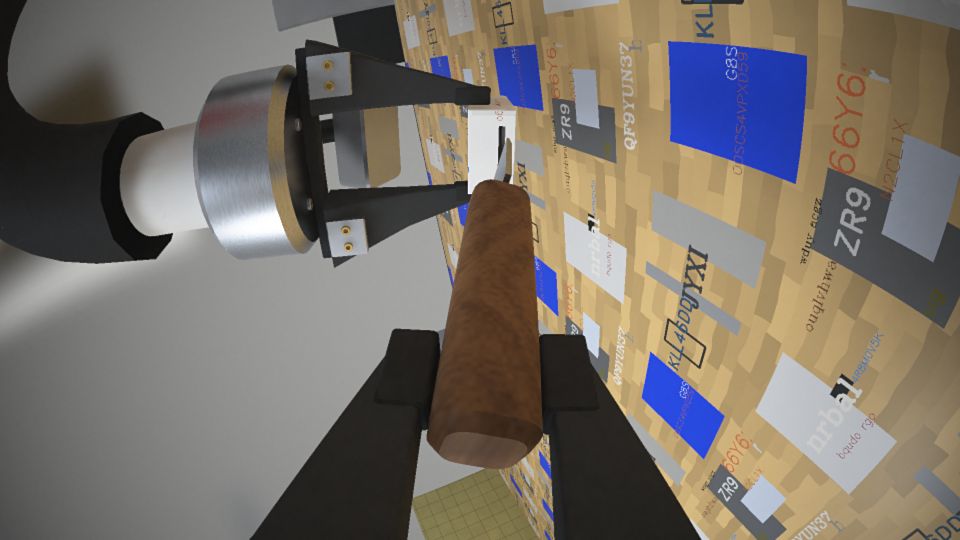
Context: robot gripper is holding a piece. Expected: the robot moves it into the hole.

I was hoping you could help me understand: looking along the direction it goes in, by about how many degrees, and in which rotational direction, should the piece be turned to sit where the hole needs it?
14.5° counterclockwise
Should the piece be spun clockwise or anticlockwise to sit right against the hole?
anticlockwise
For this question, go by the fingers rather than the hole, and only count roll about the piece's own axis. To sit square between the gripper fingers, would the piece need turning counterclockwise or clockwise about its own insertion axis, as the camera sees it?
Counterclockwise
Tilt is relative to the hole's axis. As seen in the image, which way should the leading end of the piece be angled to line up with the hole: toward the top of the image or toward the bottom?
bottom
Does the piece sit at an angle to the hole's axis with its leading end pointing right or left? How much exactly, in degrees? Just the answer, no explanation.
right, 5.3 degrees
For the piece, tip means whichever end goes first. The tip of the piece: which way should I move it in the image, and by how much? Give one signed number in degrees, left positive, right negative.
5.3°
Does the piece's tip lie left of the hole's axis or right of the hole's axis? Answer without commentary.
left
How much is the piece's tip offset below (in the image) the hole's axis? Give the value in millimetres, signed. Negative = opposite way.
-4.4
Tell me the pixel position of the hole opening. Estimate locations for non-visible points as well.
x=501, y=147
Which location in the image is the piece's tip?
x=501, y=157
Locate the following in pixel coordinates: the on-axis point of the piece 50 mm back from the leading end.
x=496, y=244
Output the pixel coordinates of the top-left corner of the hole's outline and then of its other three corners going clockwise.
x=498, y=126, x=505, y=126, x=504, y=169, x=497, y=169
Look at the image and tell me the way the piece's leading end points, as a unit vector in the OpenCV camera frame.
[0.06, -0.62, 0.78]
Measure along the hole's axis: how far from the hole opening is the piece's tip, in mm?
Can't tell exactly from nearly end-on: about 17 to 34 mm. A side view would settle it.
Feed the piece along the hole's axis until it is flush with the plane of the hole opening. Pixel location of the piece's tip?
x=496, y=137
